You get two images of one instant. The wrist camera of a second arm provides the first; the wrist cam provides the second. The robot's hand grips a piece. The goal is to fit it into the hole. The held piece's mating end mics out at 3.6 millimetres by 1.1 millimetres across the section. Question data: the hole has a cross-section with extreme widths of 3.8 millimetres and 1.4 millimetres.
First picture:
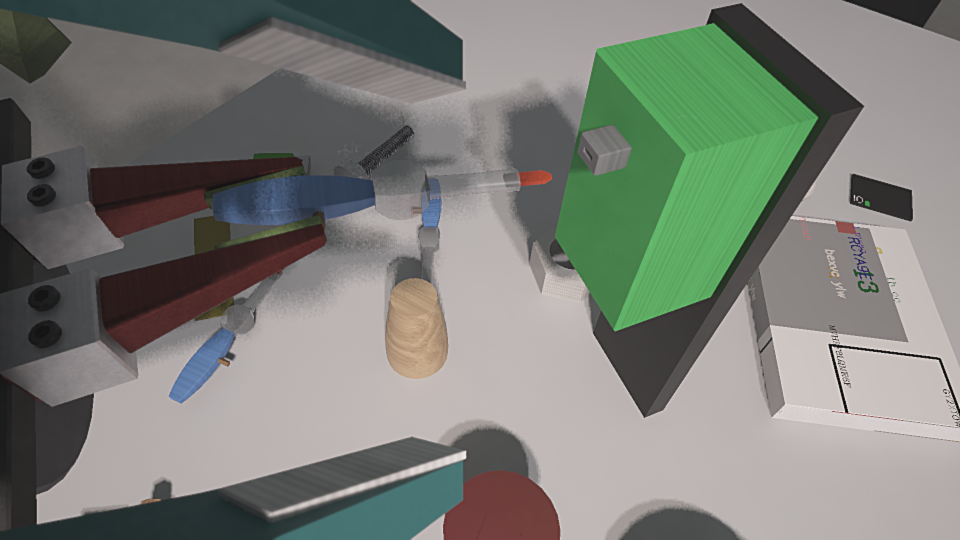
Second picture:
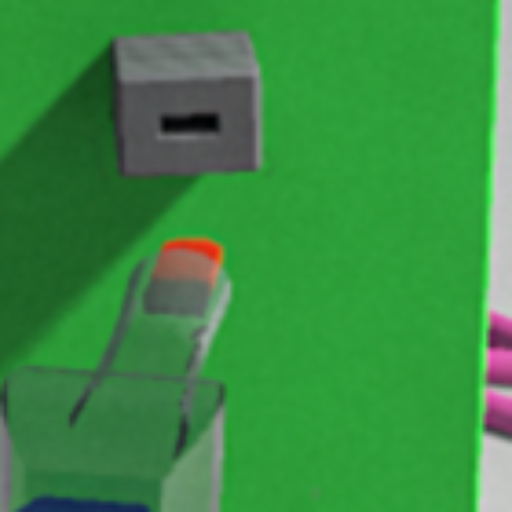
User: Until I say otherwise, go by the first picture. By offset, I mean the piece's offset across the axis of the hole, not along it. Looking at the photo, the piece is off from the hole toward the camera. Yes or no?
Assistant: No

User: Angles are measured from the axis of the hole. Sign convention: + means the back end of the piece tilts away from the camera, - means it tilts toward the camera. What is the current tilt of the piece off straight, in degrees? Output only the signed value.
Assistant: +5

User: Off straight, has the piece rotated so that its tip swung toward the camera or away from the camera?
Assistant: Toward the camera

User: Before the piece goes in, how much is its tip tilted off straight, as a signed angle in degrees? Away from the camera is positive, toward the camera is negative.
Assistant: -5°

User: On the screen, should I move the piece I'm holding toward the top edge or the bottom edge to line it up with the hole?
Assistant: top

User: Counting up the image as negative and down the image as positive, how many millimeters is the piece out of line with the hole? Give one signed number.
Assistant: +2.8 mm

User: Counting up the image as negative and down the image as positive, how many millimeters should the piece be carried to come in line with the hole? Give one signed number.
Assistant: -2.8 mm

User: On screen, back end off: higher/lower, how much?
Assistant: Higher, 9°

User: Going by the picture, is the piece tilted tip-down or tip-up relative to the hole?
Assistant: tip-down
